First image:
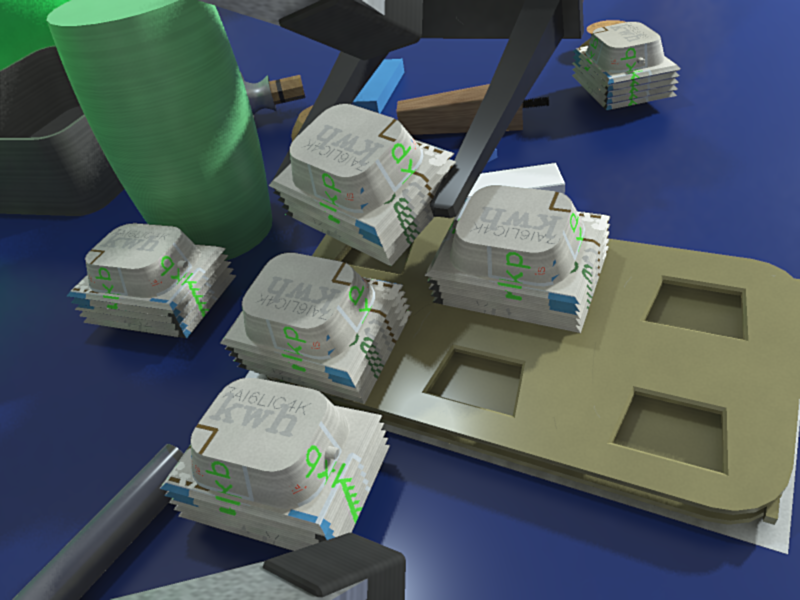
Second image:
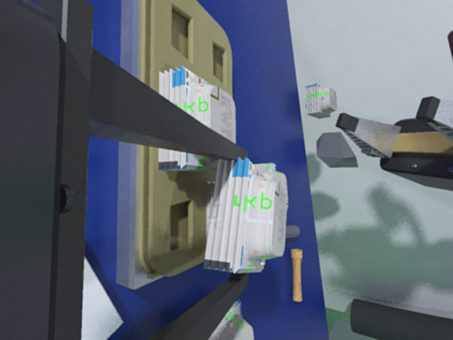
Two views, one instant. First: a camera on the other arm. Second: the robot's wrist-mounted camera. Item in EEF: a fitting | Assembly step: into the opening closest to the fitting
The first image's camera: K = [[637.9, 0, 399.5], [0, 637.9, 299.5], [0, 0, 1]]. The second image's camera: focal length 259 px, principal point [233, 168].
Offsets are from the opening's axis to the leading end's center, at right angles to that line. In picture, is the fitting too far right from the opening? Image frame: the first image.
Yes
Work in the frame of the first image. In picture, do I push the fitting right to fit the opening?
No
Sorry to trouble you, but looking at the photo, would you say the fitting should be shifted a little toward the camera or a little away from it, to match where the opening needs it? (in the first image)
away
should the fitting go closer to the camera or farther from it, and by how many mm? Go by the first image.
farther from the camera, 6 mm
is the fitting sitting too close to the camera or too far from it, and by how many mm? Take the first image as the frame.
too close to the camera, 6 mm
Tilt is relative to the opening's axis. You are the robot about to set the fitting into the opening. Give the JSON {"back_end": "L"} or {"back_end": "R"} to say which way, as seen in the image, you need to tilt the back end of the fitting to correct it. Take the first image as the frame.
{"back_end": "R"}
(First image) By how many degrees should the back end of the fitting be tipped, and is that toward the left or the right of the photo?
3°, toward the right.
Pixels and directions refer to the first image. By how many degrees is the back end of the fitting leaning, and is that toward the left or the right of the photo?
3°, toward the left.
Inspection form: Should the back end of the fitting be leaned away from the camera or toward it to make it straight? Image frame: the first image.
The back end should be leaned 3° away from the camera.
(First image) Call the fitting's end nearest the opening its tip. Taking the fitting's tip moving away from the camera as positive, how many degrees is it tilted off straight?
3°
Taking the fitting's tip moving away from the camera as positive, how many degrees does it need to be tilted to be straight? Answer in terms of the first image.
-3°
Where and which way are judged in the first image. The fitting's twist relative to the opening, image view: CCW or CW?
CW
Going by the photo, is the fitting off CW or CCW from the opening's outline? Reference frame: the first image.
It's off 16° CW.
